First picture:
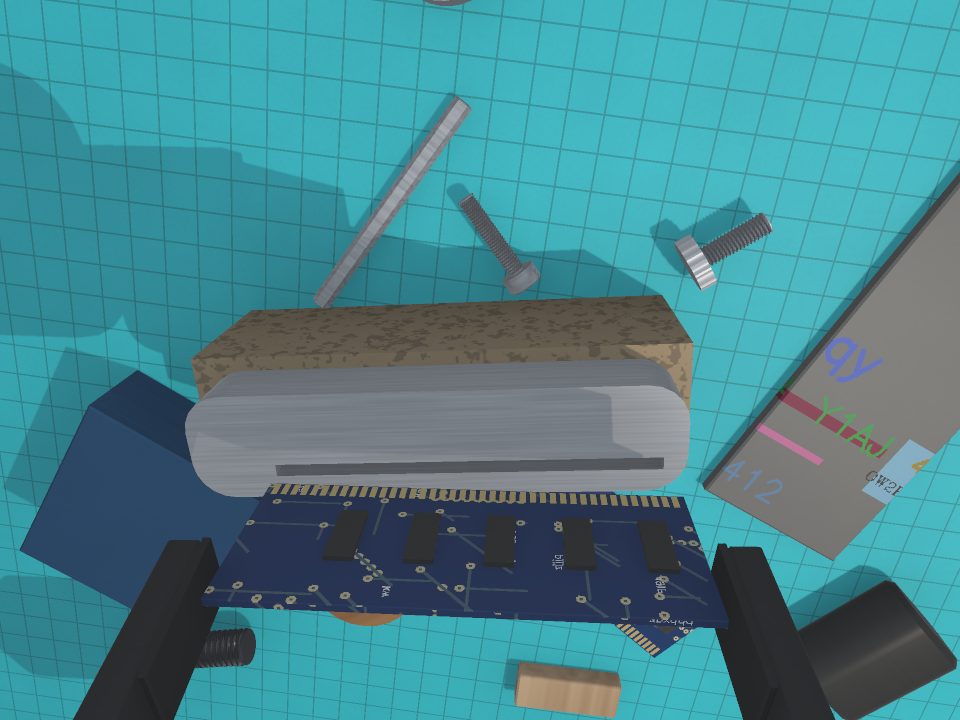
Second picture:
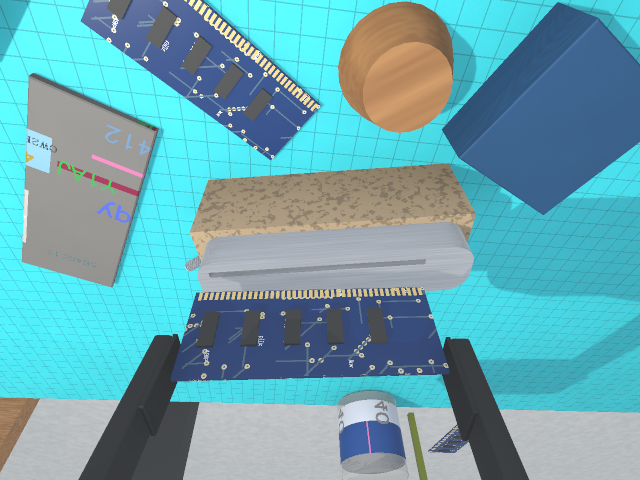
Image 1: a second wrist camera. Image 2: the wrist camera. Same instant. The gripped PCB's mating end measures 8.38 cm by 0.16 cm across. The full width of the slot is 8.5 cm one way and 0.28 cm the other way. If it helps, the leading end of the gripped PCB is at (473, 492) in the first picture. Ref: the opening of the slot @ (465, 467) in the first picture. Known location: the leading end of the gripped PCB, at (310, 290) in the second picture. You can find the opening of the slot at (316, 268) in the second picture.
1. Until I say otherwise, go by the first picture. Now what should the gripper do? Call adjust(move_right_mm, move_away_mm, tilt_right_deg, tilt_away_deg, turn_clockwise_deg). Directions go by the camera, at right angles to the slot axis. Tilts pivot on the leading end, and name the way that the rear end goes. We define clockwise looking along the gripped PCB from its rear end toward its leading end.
adjust(-2.5, 0.7, 0, -1, -3)
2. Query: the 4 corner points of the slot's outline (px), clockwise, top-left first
(278, 464), (660, 457), (659, 469), (280, 475)
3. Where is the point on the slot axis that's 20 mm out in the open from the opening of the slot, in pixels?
(457, 519)
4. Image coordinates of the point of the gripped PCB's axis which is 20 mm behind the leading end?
(466, 556)
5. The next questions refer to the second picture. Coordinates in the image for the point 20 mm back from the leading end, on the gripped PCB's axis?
(310, 336)
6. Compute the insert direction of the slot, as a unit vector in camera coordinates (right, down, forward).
[-0.03, -0.67, 0.74]
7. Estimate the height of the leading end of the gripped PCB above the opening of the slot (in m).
0.0108 m
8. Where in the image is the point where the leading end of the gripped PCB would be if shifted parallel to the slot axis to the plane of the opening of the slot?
(310, 269)
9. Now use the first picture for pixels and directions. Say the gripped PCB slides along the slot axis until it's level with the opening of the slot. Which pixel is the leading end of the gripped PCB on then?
(477, 465)
